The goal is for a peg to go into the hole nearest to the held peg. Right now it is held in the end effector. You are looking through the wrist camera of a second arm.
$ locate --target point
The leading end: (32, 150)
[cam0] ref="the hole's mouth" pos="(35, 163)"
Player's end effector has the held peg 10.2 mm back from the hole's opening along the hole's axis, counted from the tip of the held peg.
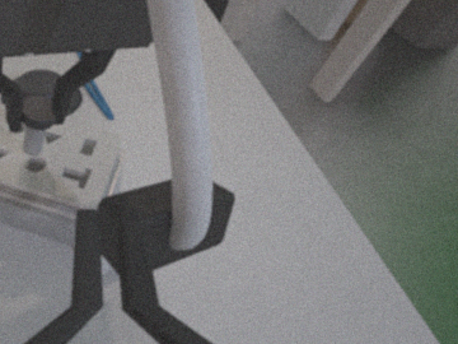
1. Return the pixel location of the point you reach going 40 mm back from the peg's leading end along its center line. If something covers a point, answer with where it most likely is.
(38, 112)

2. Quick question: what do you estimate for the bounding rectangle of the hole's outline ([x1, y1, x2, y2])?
[25, 156, 45, 171]

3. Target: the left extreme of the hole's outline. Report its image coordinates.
(25, 164)

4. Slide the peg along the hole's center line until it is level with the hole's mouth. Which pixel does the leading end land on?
(32, 159)

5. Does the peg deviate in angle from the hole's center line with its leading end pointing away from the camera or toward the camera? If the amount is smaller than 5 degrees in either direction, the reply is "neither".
Away

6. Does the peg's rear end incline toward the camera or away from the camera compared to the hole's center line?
Toward

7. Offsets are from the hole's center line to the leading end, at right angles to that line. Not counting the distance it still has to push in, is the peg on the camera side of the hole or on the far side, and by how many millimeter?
On the far side, 5 mm.

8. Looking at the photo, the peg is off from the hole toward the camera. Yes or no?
No

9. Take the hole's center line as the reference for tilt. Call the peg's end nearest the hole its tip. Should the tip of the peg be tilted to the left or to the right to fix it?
The tip should be tilted to the right.

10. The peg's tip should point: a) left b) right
b
